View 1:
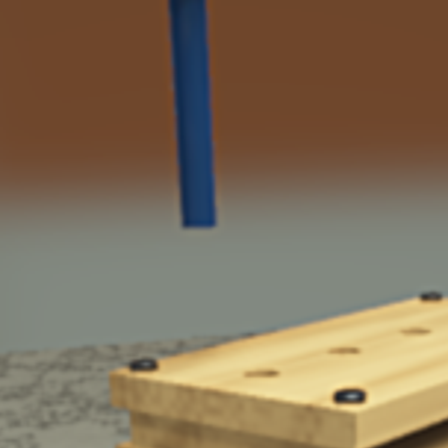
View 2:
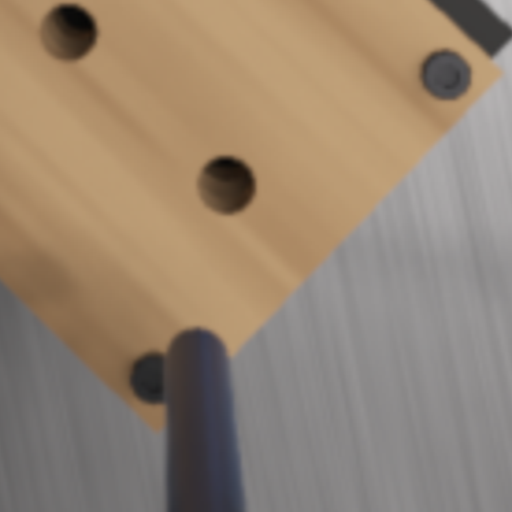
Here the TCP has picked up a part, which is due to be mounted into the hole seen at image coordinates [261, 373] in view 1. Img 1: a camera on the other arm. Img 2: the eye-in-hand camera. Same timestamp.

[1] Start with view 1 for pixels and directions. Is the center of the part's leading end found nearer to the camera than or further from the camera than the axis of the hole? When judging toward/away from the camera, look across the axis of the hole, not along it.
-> further
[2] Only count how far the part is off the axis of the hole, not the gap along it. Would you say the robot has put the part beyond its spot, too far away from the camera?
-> Yes
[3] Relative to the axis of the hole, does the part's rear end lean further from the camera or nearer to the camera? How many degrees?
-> nearer, 2°
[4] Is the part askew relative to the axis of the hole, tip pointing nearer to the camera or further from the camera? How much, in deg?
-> further, 2°
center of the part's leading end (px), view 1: x=199, y=226
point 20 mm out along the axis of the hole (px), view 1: x=258, y=274
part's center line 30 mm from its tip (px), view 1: x=190, y=59
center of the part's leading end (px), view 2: x=197, y=359
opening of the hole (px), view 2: x=226, y=185
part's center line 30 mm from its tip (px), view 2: x=205, y=490
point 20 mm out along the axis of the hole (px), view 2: x=228, y=231
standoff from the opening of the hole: 29 mm
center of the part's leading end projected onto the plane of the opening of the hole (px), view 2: x=199, y=271
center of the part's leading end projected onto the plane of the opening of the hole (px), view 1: x=206, y=372
